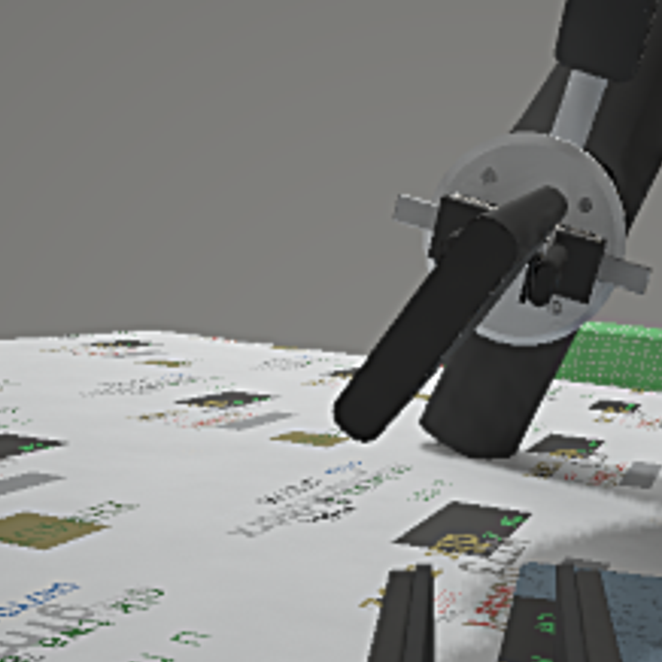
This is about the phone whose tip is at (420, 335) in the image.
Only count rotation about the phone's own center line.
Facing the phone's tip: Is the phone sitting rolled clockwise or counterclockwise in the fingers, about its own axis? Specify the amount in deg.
Clockwise, 23°
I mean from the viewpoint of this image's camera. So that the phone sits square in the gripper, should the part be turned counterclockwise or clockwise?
Counterclockwise
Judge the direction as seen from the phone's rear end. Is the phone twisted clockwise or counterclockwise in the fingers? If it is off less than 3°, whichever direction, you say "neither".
Counterclockwise
